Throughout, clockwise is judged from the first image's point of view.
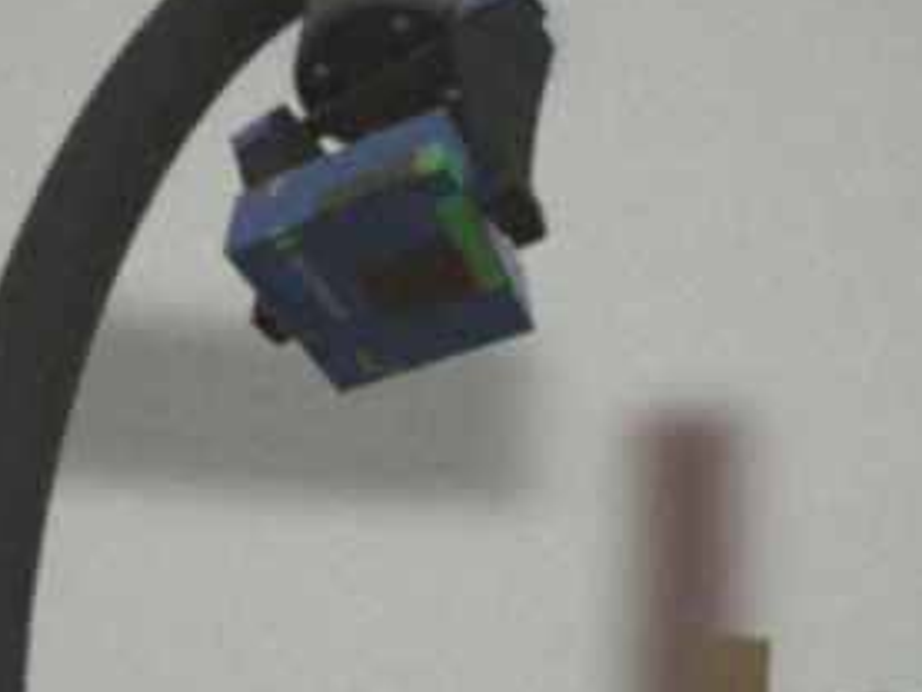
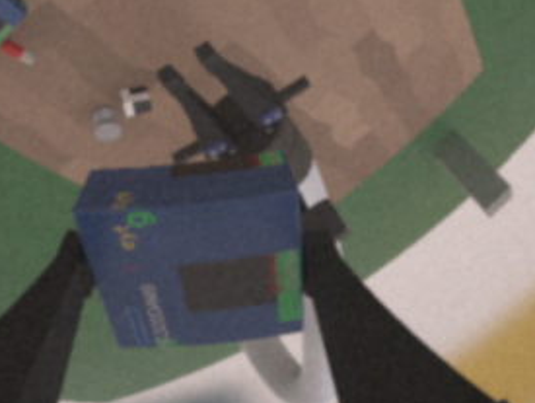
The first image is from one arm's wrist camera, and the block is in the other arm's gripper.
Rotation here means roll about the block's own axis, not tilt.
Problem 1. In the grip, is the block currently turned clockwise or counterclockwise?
clockwise
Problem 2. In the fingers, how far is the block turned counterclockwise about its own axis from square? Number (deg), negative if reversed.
-7.5
